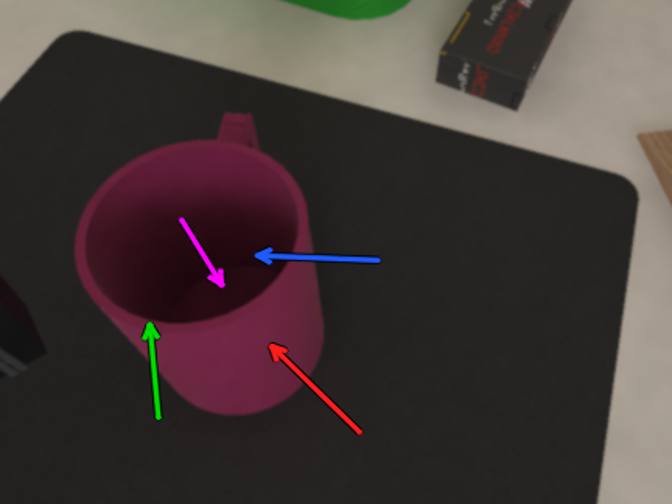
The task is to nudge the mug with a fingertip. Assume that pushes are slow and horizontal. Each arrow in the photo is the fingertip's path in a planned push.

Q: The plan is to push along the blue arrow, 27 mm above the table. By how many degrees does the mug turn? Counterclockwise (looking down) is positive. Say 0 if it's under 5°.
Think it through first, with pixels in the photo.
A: The push goes from (378, 260) to (257, 255).
In the photo, it goes mostly left.
The center of mass is at (228, 285). Projected to the push's height, it's at (235, 301).
The push's line passes above the center of mass.
Pushing left, above the center of mass, turns it counterclockwise.
Answer: 21
